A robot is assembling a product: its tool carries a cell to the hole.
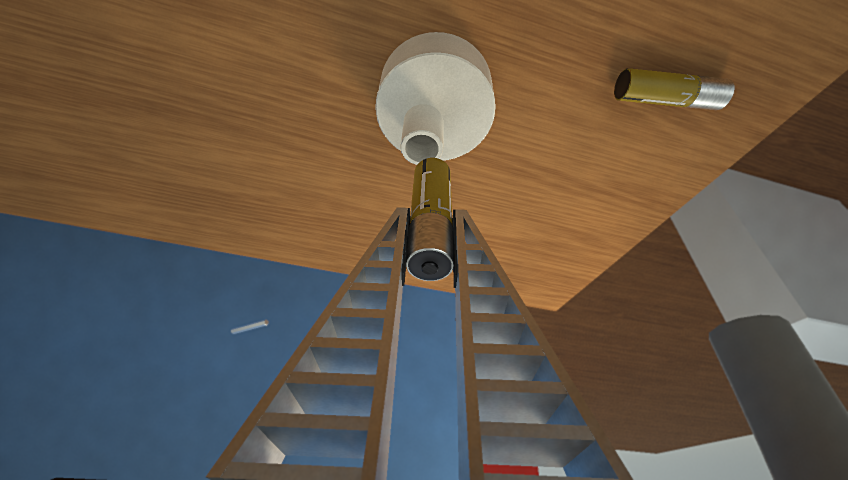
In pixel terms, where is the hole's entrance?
[421, 149]
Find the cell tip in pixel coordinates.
[432, 172]
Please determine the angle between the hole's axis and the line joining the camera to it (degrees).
37°
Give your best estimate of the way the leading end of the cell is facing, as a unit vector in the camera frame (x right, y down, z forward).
[0.03, -0.69, 0.73]
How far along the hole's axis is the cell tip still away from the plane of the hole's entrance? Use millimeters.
24.1 mm
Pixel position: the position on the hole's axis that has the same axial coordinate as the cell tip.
[419, 185]
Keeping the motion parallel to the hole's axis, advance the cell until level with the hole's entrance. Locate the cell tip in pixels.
[433, 136]
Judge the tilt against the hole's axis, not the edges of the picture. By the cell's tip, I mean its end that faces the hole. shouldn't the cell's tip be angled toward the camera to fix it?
yes
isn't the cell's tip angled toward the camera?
no
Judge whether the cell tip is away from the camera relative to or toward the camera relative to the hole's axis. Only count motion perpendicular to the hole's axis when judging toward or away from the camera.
toward
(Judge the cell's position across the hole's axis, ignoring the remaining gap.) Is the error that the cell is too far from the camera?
No
